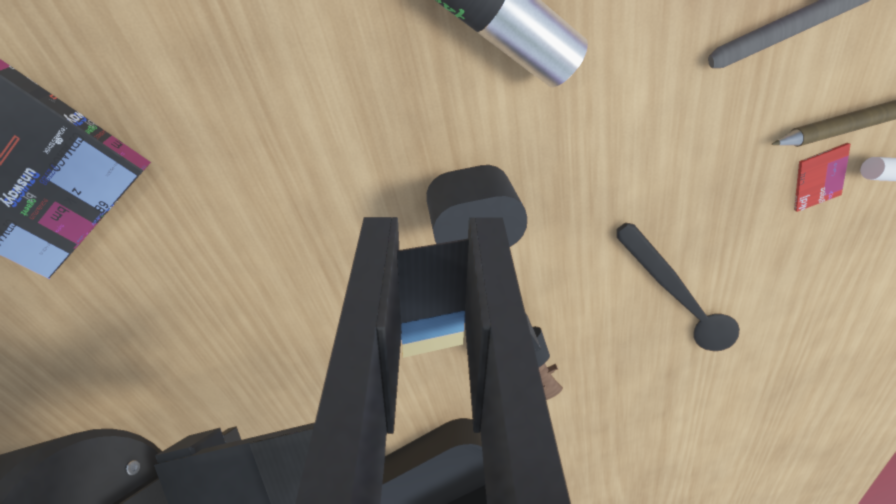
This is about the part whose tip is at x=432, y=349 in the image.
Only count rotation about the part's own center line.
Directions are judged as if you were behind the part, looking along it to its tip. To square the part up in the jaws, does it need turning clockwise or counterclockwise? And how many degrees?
16 degrees clockwise
